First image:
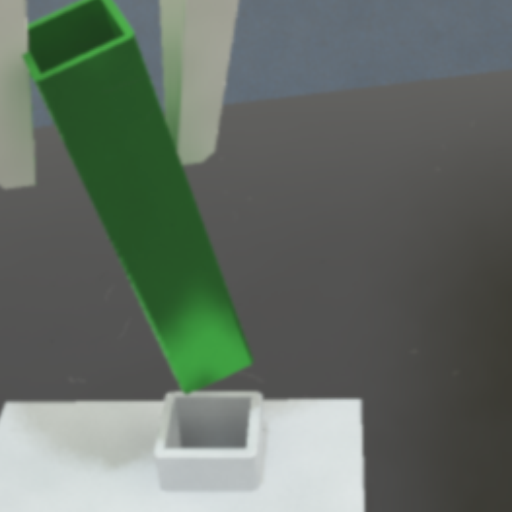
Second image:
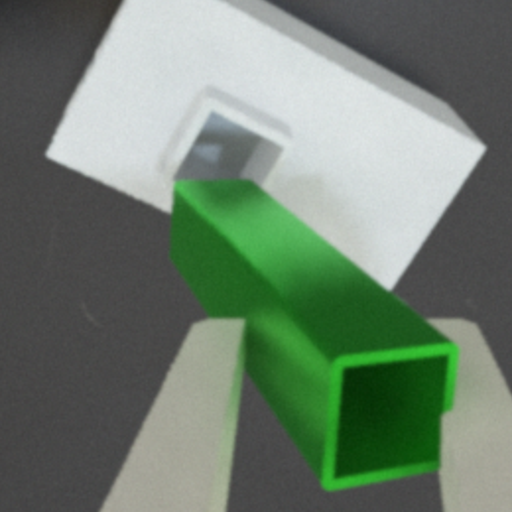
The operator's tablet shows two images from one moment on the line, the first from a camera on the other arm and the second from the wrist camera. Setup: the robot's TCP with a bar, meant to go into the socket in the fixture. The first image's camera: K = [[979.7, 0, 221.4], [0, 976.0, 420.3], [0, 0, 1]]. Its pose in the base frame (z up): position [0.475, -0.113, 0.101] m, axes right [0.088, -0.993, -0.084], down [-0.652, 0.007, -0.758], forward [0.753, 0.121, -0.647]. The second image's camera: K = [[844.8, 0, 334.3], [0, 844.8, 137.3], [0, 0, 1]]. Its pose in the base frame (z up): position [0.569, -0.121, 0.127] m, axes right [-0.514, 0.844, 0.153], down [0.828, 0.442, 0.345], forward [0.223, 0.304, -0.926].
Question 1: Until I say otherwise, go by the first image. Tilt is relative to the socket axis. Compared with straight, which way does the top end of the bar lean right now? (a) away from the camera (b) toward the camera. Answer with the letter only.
b
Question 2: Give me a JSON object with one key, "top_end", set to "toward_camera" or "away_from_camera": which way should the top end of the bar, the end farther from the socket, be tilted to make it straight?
{"top_end": "away_from_camera"}
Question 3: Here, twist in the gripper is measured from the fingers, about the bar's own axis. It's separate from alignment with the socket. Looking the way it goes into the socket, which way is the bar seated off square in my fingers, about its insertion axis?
Clockwise
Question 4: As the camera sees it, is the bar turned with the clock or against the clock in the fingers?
with
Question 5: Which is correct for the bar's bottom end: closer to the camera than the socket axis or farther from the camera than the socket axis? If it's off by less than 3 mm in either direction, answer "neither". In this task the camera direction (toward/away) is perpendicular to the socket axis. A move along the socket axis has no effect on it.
farther
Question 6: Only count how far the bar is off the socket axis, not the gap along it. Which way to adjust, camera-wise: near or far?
Near.
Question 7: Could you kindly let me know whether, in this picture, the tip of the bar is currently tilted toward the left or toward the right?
The tip is tilted toward the right.
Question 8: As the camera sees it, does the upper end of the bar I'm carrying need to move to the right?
Yes
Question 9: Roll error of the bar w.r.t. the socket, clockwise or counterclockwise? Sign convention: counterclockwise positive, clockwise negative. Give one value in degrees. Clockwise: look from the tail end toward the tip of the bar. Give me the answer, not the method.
+24
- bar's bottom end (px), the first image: (206, 353)
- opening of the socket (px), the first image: (209, 422)
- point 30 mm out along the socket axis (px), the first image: (193, 294)
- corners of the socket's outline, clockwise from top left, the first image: (174, 396), (251, 396), (246, 449), (163, 449)
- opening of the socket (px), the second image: (228, 163)
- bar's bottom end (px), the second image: (212, 220)
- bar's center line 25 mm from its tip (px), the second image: (255, 267)
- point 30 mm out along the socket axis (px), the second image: (235, 234)
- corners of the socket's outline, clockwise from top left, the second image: (211, 109), (285, 147), (244, 214), (171, 179)
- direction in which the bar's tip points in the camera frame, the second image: [-0.40, -0.20, 0.90]
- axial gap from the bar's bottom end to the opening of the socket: 11.6 mm
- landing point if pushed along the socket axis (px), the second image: (211, 194)
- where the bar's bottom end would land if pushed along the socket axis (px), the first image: (211, 399)
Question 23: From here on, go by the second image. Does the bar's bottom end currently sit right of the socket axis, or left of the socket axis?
left
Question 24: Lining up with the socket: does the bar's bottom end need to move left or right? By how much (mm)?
3.7 mm right
